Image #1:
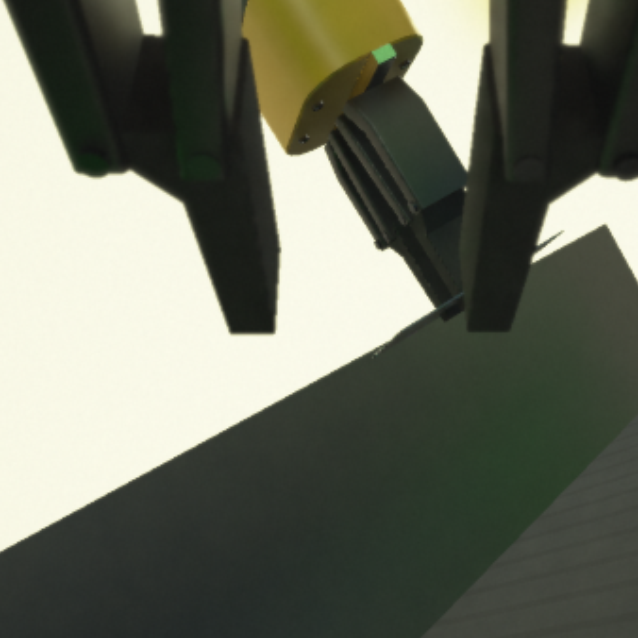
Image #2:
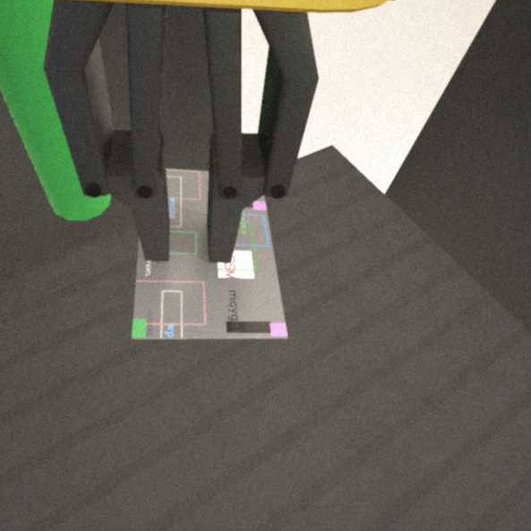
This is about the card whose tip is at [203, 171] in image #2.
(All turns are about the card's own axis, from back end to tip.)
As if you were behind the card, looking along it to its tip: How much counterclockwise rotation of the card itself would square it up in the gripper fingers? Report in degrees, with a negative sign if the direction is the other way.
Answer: 3
